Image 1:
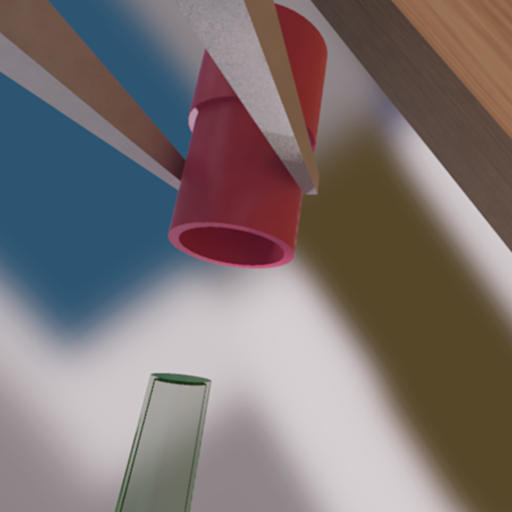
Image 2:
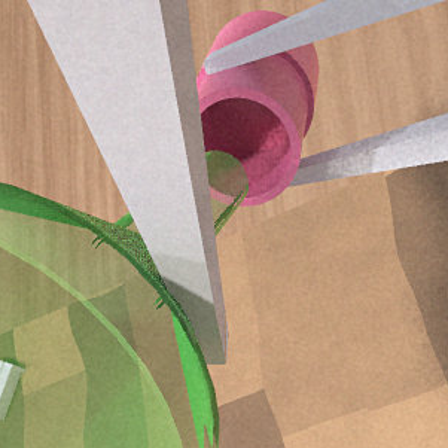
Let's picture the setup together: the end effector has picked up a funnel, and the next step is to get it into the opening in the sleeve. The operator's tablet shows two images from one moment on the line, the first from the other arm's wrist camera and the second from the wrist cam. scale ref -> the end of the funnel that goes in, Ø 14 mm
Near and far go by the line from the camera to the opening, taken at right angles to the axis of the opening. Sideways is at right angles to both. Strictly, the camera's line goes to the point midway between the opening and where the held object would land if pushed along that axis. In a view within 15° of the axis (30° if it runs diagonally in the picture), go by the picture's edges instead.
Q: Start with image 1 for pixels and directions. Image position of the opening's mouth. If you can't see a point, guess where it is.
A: (232, 247)

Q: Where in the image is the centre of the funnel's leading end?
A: (181, 377)

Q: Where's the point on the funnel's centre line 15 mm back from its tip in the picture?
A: (164, 456)

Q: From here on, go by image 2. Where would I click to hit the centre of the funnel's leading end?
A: (220, 180)

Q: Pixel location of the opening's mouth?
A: (240, 149)

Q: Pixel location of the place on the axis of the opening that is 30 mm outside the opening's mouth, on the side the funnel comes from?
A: (221, 210)

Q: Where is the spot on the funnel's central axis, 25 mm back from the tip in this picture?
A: (166, 234)

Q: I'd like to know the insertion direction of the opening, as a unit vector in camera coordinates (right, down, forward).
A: [0.07, -0.63, 0.77]

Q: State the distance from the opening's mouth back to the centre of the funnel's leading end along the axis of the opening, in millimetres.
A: 28.1

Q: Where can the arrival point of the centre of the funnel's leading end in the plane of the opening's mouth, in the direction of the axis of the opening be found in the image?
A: (237, 126)

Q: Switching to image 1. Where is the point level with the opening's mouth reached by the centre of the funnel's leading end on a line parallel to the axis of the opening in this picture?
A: (208, 244)

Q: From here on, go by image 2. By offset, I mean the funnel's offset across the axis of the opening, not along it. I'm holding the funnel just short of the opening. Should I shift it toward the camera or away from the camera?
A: I should shift it away from the camera.

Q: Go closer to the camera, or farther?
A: Farther.

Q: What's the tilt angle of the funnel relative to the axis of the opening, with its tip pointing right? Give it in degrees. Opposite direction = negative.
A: 12.8
